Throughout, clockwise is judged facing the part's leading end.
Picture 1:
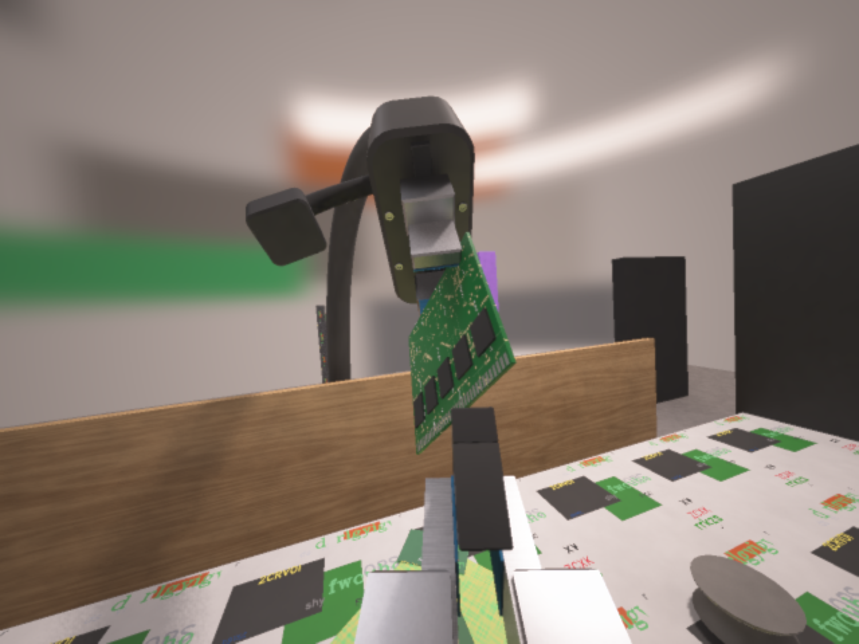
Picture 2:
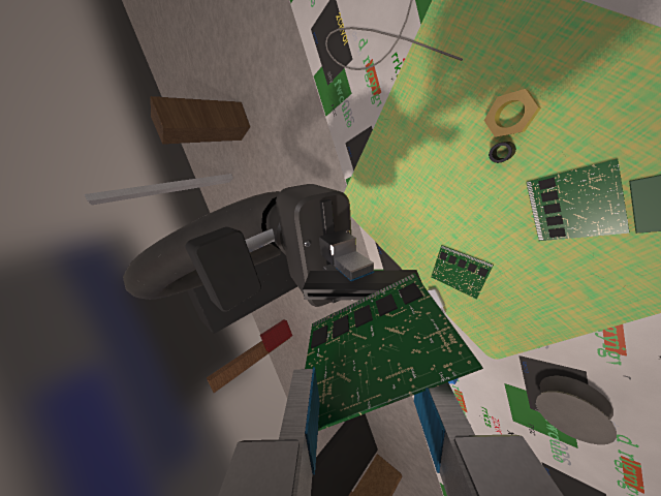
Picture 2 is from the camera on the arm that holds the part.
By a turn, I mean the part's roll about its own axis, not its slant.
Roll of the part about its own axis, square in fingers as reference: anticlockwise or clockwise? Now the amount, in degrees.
27° clockwise
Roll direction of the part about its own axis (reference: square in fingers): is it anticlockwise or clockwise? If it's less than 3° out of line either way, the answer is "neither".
Clockwise
